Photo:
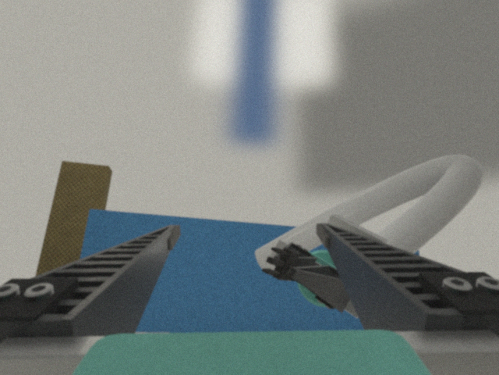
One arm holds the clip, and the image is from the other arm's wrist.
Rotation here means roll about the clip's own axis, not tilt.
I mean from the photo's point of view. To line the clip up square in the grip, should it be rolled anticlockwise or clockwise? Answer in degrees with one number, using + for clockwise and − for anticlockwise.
7
